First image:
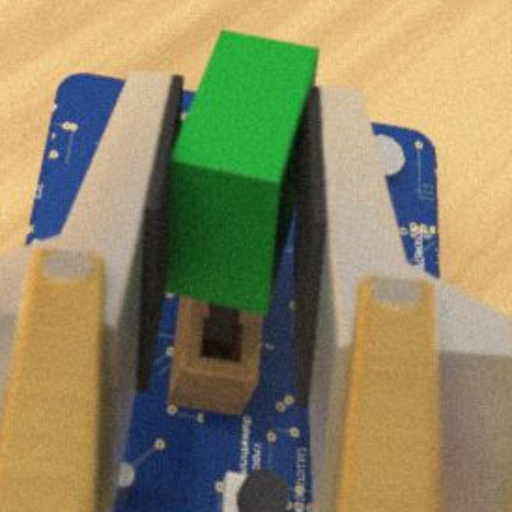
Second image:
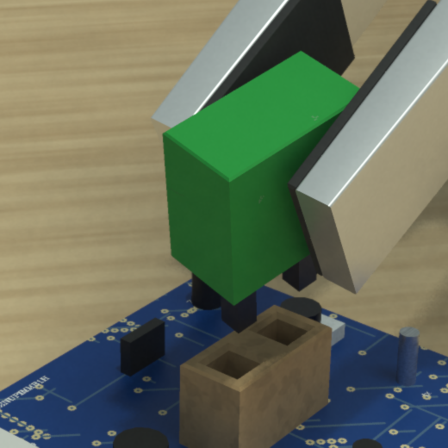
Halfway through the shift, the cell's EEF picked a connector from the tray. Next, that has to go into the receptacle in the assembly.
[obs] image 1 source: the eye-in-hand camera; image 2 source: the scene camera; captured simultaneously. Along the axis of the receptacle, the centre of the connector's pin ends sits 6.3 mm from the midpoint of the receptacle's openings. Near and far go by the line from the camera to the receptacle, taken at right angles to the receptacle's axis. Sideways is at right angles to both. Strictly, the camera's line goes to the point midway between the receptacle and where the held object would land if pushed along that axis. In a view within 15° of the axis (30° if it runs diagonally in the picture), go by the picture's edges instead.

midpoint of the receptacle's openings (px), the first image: (226, 297)
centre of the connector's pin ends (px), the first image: (233, 296)
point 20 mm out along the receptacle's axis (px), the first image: (253, 234)
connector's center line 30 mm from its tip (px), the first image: (245, 135)
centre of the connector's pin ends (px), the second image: (269, 299)
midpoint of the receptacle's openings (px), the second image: (257, 344)
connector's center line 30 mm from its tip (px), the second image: (267, 145)
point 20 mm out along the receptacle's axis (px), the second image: (261, 222)
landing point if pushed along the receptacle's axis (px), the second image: (268, 337)
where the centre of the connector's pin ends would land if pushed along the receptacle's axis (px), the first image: (225, 315)

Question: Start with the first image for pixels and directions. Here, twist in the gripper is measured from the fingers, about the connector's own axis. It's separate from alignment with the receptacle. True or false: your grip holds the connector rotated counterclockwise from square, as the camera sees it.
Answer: False

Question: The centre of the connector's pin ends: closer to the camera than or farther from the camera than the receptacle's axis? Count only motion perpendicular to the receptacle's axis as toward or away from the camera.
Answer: closer

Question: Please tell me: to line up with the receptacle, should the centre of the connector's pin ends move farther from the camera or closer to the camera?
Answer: farther

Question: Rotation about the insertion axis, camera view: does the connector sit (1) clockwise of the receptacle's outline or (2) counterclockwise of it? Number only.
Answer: 1

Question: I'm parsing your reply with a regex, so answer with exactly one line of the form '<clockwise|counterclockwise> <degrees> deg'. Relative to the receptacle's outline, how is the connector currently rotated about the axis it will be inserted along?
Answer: clockwise 11 deg

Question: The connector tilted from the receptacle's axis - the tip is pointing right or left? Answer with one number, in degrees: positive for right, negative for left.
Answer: 12

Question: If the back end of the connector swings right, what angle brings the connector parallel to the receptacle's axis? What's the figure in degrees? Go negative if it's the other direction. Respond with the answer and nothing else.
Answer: 12

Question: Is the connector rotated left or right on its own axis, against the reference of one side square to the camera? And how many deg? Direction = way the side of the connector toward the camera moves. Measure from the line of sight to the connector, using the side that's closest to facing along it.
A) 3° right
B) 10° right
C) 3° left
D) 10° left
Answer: D

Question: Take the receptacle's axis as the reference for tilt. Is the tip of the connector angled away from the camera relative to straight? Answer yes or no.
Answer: no
